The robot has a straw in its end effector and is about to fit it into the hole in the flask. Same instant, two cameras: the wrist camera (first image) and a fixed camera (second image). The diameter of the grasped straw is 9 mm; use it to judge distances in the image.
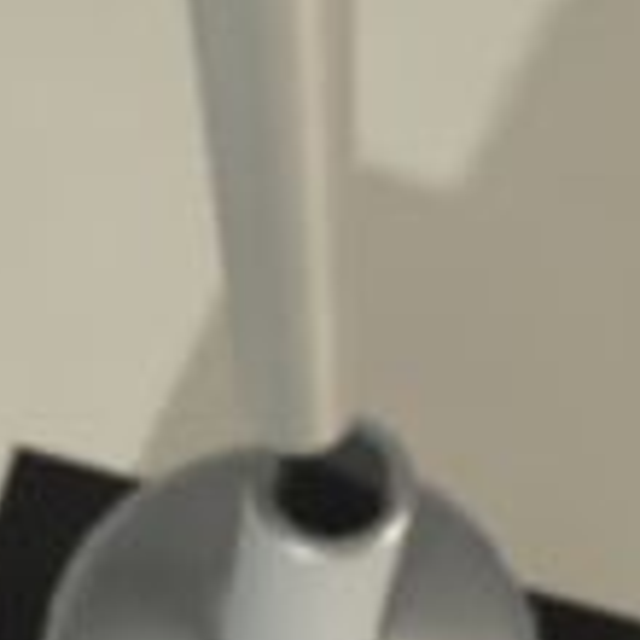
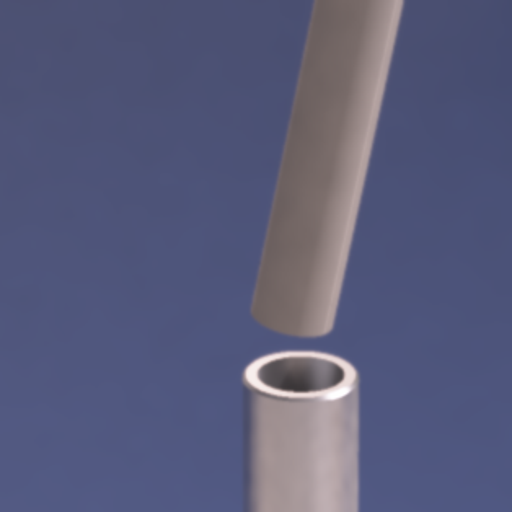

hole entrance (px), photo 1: [332, 482]
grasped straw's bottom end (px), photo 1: [298, 397]
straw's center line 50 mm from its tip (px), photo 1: [284, 180]
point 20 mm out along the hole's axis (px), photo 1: [357, 373]
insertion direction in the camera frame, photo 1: [0.07, 0.26, 0.96]
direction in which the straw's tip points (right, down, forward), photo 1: [0.17, 0.11, 0.98]
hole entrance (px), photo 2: [300, 374]
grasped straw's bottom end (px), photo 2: [291, 318]
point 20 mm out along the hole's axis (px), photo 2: [301, 206]
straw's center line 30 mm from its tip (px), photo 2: [346, 61]
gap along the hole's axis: 9 mm
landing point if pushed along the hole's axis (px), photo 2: [291, 391]
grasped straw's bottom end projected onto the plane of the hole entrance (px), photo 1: [289, 444]
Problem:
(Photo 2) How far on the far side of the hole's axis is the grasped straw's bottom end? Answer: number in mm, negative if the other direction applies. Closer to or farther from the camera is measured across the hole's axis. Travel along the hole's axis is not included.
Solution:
-5
